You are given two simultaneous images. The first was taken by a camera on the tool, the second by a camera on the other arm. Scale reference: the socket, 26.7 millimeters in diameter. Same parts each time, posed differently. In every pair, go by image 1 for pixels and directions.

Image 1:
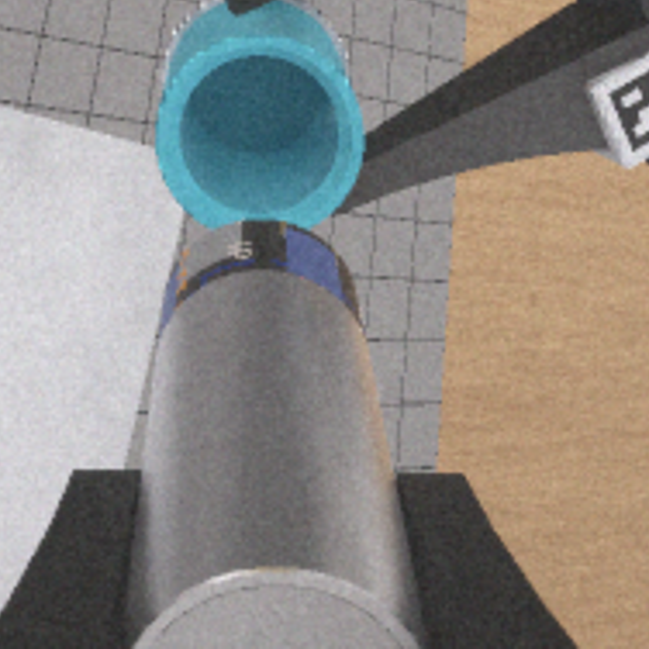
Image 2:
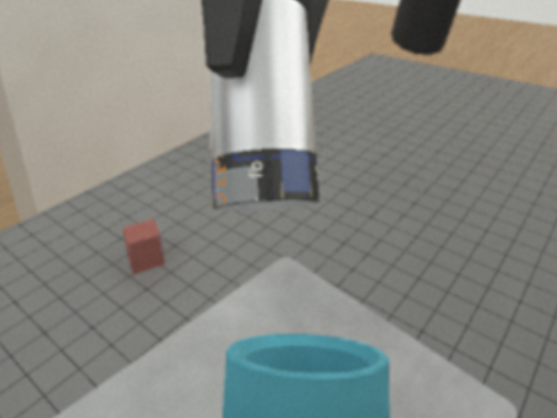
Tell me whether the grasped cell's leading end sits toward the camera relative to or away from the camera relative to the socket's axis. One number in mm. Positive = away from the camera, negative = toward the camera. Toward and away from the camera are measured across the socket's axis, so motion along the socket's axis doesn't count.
11.5
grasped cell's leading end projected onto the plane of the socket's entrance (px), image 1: [255, 208]

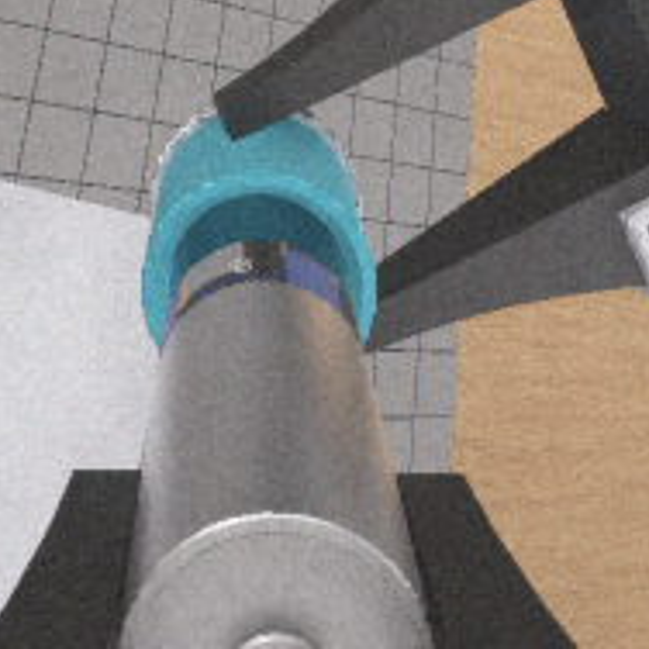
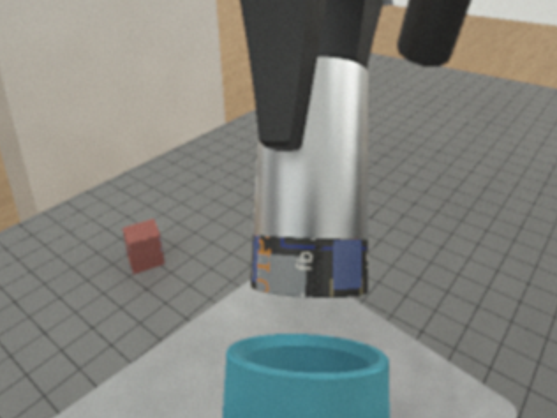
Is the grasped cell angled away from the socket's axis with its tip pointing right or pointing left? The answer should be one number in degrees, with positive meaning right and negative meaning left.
0
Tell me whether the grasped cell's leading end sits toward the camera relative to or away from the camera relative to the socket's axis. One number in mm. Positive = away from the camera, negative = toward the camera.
0.0
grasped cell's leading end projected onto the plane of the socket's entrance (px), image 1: [258, 290]

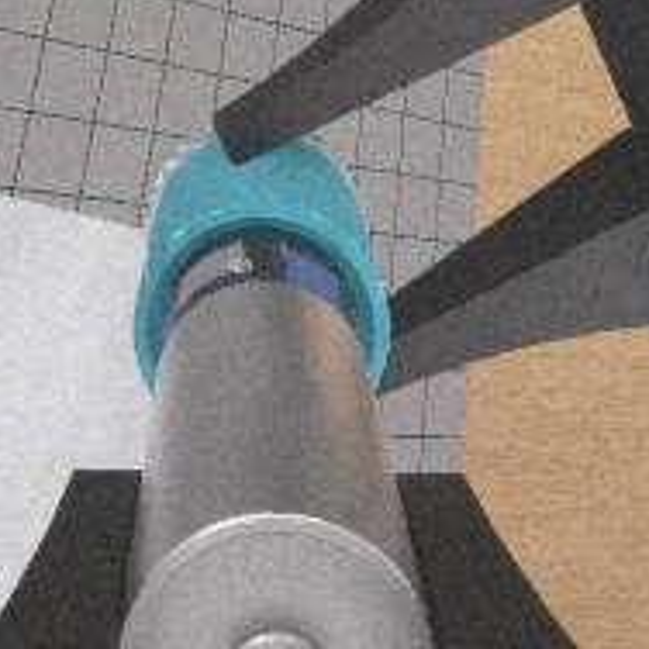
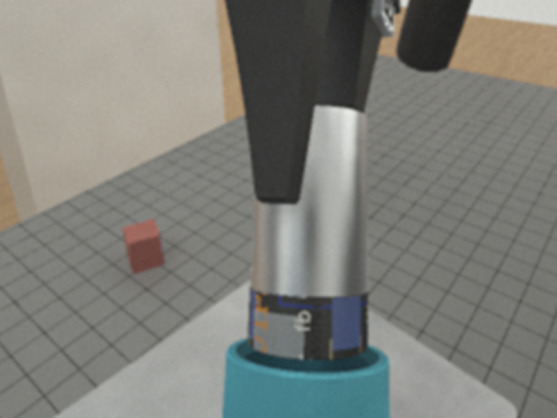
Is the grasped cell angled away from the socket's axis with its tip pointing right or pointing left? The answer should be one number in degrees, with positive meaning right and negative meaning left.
0
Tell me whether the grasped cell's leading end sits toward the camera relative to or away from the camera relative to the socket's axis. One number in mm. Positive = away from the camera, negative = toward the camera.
0.0
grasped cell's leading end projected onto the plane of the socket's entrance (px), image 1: [260, 331]
